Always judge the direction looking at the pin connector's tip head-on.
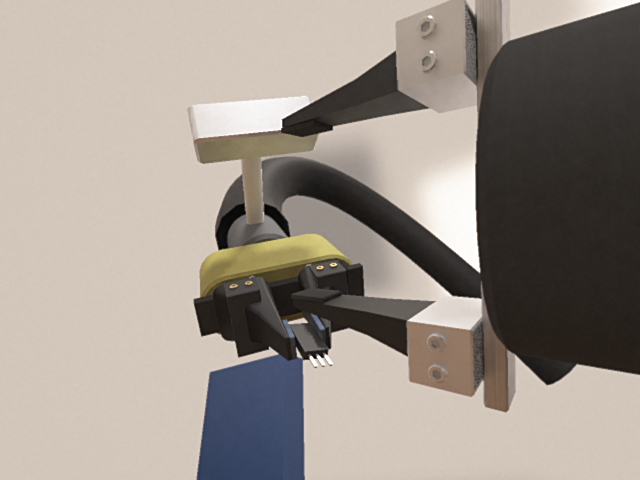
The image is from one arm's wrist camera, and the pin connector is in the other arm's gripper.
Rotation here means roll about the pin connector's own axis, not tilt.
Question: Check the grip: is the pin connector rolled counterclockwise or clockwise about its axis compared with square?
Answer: Clockwise
